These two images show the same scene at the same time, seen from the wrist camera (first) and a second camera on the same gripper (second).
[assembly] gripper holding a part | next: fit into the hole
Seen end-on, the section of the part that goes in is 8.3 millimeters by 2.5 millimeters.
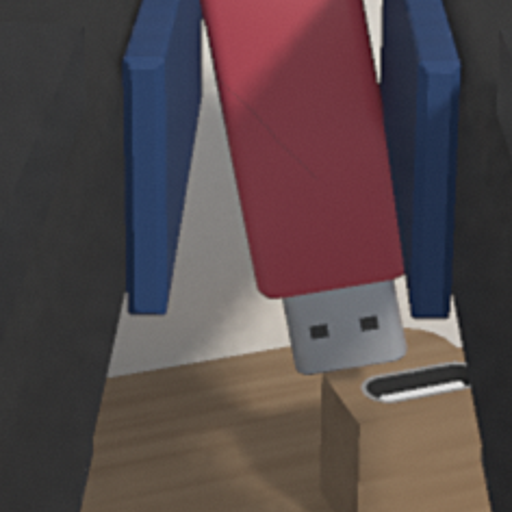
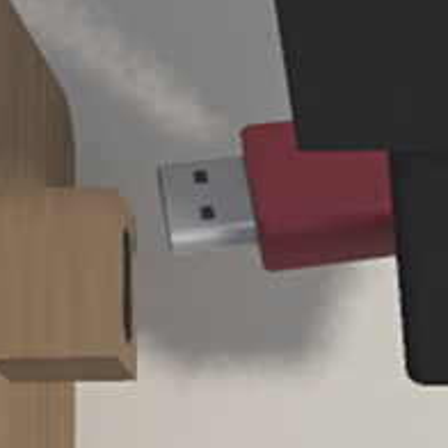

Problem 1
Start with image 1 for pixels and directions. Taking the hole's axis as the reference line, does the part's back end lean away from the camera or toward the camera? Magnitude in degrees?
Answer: away, 3°

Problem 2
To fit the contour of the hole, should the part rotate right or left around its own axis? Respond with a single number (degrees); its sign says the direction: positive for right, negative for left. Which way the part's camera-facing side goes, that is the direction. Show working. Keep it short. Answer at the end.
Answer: Across its leading end, its midline runs from [296, 371] to [407, 353]
Matched to the hole, that would run from [299, 379] to [402, 344]
So it's rolled about 20° left
=> +20

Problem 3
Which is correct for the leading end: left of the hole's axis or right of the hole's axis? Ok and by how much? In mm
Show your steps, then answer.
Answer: Leading end at [351, 362], hole at [422, 382]
Gap along the axis ≈ 2.9 mm
Pushed straight in, it lands at [350, 398]
Its miss has a component of 71.5 px left
Scale that way ≈ 13.52 px/mm
Offset = 71.5 / 13.52 = 5.3 mm
=> left, 5.3 mm

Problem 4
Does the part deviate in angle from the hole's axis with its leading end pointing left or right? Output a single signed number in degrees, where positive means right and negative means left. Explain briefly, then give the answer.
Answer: Leading end at [351, 362]
20 mm back along its center line: [302, 102]
If it were straight, that would be at [357, 104]
The difference has a component of 55.8 px left
At about 14.2 px/mm, that's 55.8 / 14.2 = 3.9 mm
Its back end leans asin(3.9 / 20) = 11° that way, so its leading end points right
=> +11
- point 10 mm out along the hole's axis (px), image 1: [427, 259]
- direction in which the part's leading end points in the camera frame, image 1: [0.18, 0.97, 0.17]
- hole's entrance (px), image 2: [126, 285]
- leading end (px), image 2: [163, 210]
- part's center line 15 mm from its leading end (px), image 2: [351, 187]
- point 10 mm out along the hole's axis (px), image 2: [254, 283]
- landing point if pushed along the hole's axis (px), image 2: [125, 211]

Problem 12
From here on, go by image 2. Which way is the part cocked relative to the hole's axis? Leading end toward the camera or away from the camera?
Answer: toward

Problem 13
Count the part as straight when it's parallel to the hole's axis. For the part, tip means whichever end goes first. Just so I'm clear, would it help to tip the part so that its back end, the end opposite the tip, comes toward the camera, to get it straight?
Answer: Yes
